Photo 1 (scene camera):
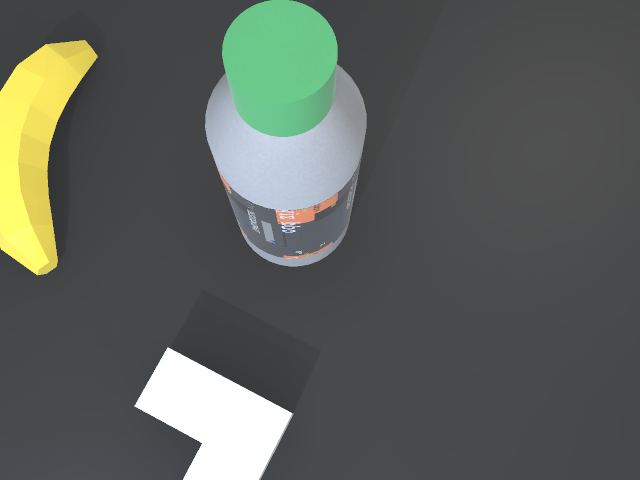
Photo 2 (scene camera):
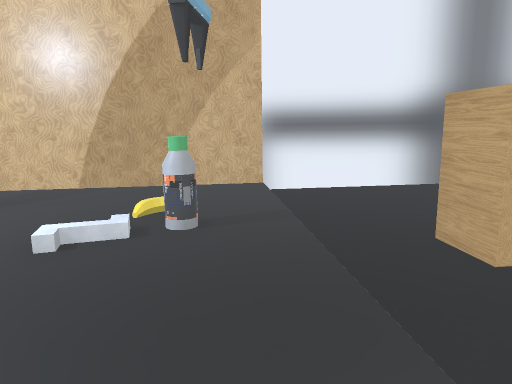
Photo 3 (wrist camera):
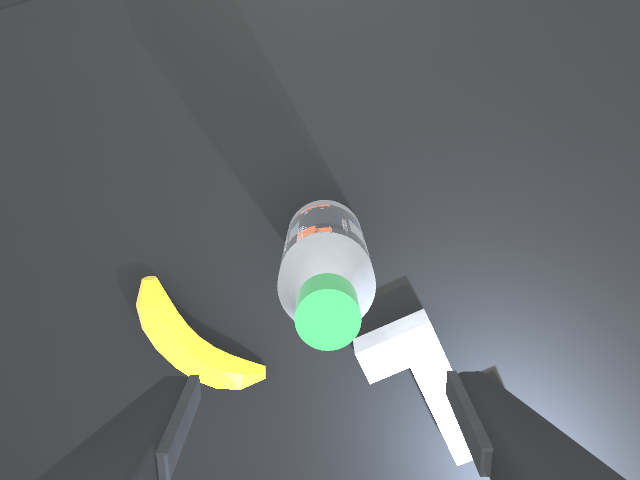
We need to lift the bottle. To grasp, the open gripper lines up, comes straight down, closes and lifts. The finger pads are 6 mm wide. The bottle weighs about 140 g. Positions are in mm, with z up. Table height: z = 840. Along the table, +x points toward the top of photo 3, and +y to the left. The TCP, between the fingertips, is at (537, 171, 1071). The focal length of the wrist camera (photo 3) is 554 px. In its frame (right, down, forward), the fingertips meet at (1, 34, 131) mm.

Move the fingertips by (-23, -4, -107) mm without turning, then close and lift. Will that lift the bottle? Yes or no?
Yes

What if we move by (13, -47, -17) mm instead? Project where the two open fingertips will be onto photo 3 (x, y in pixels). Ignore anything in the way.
(393, 305) and (616, 302)

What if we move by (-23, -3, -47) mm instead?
(244, 372) and (420, 369)

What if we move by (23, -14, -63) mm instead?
(277, 225) and (450, 222)

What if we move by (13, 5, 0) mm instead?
(174, 333) and (425, 329)
